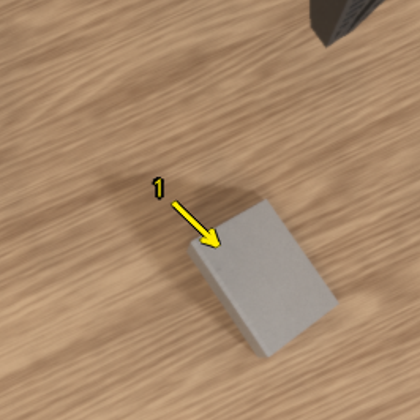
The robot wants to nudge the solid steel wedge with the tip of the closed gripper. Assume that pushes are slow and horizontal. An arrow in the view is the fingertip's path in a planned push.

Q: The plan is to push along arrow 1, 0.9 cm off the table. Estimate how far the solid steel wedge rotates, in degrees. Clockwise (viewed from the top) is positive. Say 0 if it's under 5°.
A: 0
